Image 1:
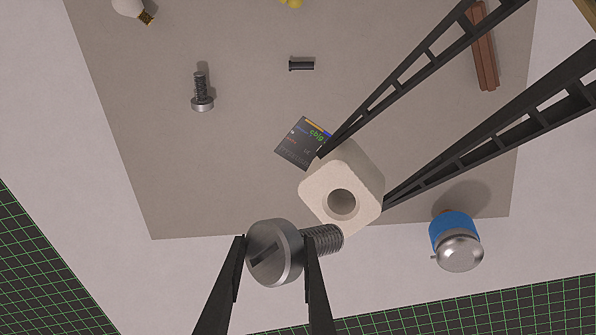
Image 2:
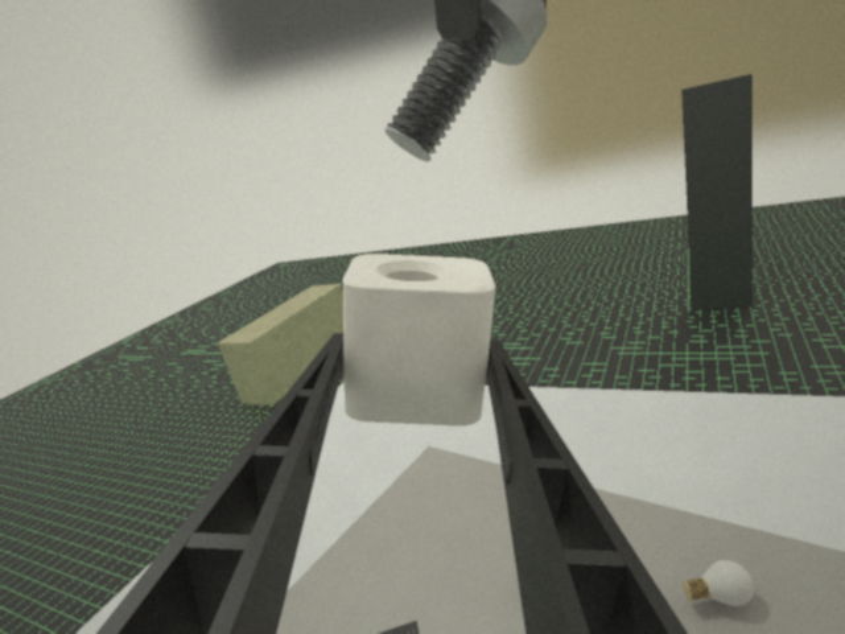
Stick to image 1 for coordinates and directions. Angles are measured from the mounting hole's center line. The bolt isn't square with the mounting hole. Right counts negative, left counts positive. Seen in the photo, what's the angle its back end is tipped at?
33.3°
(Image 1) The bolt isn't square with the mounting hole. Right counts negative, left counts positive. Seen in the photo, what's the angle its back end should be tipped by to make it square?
-33.3°
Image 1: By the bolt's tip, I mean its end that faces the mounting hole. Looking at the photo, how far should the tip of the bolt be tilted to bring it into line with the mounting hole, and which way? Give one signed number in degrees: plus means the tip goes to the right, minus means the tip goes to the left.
-33.3°
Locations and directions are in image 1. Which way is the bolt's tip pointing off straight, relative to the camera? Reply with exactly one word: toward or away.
away
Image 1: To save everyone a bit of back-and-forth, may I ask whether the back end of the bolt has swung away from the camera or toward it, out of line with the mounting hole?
Toward
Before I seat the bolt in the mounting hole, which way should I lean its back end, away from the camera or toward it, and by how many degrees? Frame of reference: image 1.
Away from the camera, by 5.7 degrees.
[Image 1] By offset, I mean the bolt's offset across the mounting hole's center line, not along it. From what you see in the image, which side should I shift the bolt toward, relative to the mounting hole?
The left
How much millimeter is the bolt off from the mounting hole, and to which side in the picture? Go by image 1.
1.3 mm to the right
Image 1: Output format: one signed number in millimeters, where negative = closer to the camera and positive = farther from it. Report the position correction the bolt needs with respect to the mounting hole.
-2.2
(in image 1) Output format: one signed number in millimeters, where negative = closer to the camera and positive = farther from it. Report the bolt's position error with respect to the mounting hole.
2.2
